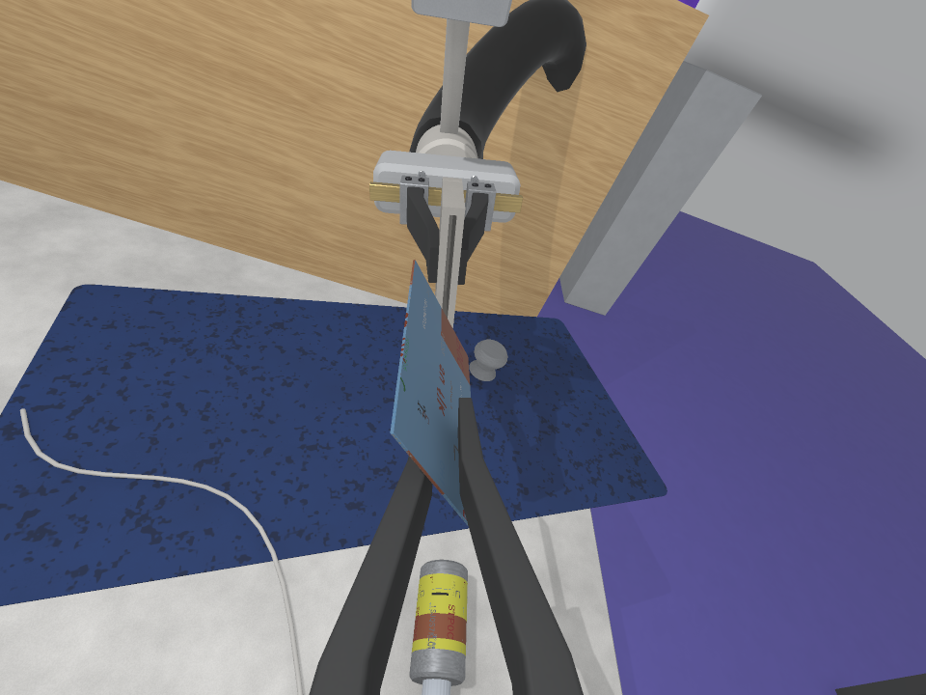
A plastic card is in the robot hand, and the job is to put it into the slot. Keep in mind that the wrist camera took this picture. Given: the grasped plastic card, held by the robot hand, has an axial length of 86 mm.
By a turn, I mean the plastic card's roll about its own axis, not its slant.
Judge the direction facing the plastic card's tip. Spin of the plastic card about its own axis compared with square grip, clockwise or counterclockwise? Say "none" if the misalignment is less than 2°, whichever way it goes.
Clockwise
